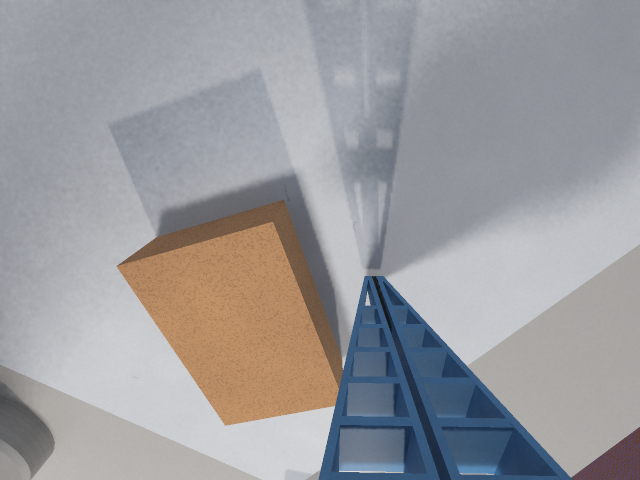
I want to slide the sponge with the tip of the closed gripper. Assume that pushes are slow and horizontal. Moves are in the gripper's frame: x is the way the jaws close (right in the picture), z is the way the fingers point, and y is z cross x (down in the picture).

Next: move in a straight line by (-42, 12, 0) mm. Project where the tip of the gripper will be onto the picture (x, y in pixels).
(290, 300)

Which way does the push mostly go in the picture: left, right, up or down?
left

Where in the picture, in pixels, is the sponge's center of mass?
(252, 322)

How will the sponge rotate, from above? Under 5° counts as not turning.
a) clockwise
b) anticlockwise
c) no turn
c
